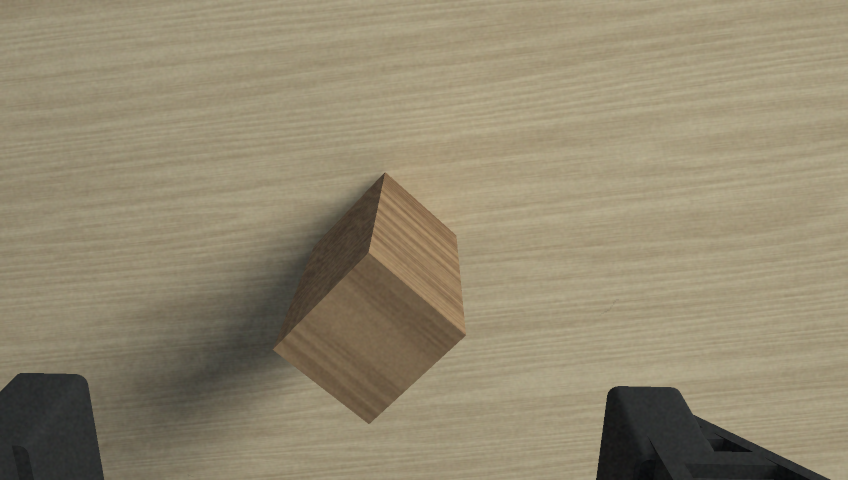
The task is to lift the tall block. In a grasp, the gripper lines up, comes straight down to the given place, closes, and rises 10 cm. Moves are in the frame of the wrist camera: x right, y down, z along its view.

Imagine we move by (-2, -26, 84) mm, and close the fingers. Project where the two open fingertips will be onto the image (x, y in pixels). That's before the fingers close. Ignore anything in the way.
(237, 245) and (515, 251)

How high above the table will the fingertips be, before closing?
28 mm

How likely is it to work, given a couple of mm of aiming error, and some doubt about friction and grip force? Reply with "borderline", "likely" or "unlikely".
borderline

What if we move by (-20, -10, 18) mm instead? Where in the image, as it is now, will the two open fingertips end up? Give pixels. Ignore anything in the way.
(26, 345) and (456, 355)

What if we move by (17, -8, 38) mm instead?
(272, 338) and (640, 347)

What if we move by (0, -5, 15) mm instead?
(140, 377) and (580, 387)

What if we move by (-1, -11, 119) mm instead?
(266, 295) and (501, 300)

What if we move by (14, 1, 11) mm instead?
(215, 417) and (668, 427)

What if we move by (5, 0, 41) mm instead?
(214, 378) and (575, 386)
